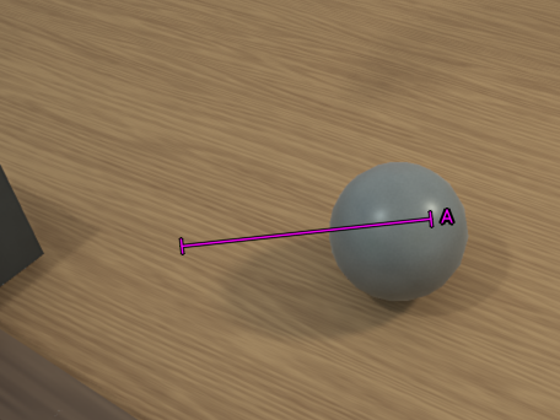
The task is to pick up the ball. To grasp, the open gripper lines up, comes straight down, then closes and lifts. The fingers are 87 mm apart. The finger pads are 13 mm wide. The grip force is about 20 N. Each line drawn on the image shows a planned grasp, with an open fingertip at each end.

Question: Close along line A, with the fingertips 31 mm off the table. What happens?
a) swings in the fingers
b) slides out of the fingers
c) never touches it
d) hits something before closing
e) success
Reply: d
